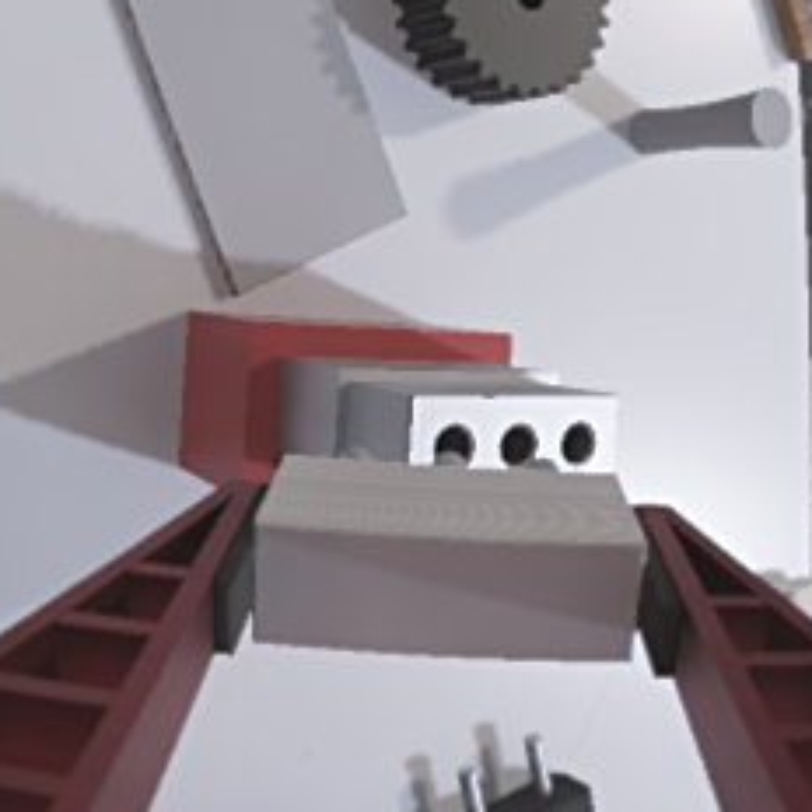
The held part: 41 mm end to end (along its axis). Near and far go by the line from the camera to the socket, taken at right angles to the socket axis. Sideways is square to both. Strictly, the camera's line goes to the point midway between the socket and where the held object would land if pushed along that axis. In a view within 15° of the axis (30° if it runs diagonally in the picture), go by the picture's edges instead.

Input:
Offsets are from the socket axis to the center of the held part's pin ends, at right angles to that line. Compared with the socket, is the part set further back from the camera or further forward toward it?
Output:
Further forward
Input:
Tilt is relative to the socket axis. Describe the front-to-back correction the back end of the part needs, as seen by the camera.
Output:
Leaning away from the camera
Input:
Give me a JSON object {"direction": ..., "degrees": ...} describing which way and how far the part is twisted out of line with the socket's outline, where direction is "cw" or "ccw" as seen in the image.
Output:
{"direction": "ccw", "degrees": 3}
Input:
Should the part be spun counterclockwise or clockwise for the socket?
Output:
Clockwise
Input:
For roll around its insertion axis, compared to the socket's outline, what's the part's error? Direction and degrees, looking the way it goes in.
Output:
Counterclockwise 3°
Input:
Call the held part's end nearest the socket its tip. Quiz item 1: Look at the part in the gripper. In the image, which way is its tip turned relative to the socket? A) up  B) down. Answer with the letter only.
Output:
A
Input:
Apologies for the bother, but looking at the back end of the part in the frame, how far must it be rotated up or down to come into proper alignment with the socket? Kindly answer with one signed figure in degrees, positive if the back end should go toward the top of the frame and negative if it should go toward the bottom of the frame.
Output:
+16°
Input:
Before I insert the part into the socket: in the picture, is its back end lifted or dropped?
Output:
Dropped
